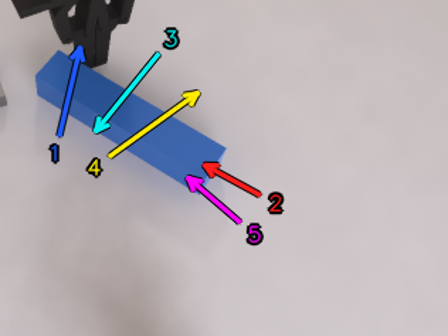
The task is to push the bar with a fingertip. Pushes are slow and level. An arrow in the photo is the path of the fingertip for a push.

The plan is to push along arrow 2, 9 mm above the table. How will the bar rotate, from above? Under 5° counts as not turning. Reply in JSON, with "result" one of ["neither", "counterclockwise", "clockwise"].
{"result": "neither"}
